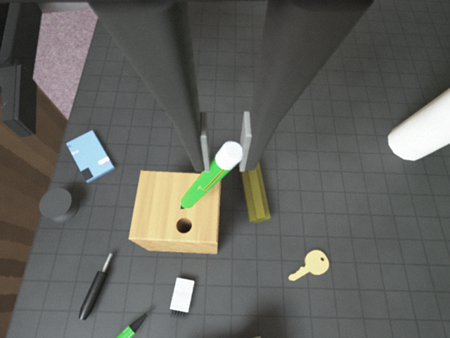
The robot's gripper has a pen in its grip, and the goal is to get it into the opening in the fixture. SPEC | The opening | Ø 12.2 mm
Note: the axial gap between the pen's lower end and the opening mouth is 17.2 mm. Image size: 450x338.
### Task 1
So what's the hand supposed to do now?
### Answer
Swing the pen's back end 18 deg left, pivoting on its leading end. Move the pen 1.0 mm right and 8.6 mm down in the image. Then guide it straight in.
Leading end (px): (180, 208)
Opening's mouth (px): (184, 225)
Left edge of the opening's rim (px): (176, 225)
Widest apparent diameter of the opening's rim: 16 px
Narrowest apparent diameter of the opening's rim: 15 px
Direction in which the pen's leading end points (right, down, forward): [-0.34, 0.35, 0.88]
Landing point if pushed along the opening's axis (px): (183, 214)
